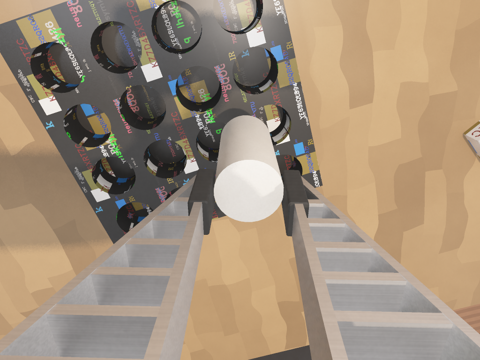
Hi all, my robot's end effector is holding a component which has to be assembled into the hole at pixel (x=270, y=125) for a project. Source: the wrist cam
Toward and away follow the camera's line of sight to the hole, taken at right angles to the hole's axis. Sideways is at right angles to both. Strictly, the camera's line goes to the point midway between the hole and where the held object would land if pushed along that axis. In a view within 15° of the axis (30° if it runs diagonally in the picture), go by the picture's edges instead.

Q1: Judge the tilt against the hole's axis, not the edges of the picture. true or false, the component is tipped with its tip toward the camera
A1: false
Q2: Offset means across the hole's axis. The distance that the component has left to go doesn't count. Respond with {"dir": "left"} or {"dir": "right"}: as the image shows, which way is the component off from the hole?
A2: {"dir": "left"}
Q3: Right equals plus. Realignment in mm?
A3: 15.8 mm
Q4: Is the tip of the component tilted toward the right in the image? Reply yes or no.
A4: yes
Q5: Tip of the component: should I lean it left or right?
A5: Left.
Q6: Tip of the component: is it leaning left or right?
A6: Right.
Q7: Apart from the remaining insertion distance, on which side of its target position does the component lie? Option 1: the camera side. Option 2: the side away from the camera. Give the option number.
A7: 1
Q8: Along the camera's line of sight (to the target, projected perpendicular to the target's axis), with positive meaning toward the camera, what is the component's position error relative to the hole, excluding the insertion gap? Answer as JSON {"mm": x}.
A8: {"mm": 12.2}
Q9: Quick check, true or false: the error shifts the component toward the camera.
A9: True
